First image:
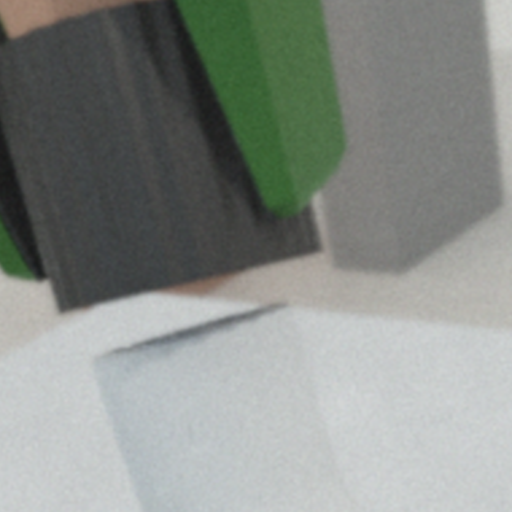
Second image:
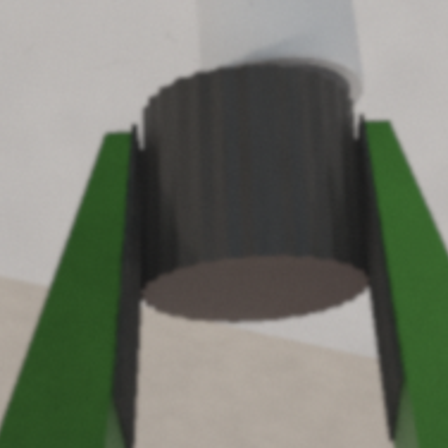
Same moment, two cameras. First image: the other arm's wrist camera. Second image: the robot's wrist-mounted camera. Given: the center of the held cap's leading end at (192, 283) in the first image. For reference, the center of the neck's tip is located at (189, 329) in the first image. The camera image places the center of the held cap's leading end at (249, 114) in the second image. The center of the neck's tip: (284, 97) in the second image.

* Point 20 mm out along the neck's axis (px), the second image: (299, 235)
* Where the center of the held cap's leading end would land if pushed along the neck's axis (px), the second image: (246, 84)

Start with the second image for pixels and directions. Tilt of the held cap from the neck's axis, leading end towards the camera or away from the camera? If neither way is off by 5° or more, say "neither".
neither

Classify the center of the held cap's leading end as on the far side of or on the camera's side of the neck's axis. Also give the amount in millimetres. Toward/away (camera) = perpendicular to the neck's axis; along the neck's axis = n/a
Camera's side, 4.6 mm

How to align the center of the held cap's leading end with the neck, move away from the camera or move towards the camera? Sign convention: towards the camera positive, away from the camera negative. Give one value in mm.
-4.6
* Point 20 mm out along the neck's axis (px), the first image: (129, 138)

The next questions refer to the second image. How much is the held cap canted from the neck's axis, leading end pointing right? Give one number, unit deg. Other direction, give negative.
2
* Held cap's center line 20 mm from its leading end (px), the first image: (137, 75)

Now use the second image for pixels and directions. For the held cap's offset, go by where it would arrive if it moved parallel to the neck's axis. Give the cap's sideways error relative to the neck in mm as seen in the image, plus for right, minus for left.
-4.9 mm

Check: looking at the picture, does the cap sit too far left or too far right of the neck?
Too far left
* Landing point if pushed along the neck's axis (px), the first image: (206, 326)
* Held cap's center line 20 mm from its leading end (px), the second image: (255, 263)
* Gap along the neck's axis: 4.5 mm

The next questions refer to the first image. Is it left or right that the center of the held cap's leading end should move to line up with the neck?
Left

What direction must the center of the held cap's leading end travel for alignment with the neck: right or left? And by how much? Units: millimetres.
Left, 1.8 mm

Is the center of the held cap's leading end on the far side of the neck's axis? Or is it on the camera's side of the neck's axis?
Camera's side

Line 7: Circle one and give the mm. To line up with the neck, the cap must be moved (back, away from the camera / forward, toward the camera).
Back, away from the camera, 6.5 mm
